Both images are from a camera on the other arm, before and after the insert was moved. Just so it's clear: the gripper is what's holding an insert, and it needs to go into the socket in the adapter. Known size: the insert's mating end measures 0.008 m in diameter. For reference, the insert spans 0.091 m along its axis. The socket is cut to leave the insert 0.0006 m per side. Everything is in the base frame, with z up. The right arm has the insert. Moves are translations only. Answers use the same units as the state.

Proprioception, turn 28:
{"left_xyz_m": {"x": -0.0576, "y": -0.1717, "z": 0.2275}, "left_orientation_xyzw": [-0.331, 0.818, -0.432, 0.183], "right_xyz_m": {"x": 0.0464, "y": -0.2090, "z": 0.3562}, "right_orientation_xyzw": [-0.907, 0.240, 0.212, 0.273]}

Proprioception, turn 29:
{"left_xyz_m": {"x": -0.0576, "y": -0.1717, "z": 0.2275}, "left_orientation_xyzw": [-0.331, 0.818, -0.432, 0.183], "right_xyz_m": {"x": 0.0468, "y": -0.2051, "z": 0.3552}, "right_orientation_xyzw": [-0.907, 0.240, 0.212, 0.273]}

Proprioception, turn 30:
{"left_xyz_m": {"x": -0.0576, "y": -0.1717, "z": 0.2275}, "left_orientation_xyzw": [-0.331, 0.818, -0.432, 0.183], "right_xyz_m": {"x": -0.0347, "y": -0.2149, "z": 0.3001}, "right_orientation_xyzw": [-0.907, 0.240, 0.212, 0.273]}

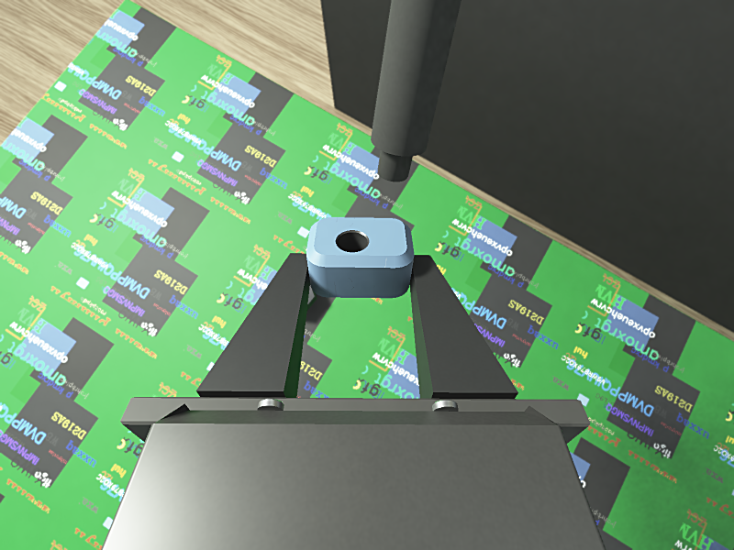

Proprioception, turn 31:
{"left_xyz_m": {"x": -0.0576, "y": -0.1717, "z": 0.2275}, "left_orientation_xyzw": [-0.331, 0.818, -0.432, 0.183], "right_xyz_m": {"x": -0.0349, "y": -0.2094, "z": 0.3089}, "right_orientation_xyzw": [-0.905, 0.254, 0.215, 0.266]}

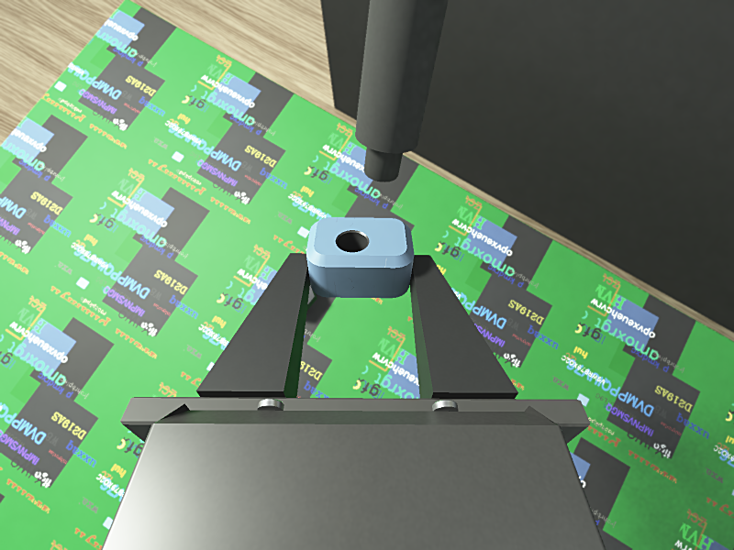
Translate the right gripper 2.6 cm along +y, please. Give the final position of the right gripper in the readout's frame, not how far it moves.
{"x": -0.0349, "y": -0.1834, "z": 0.3089}
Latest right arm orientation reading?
[-0.905, 0.254, 0.215, 0.266]
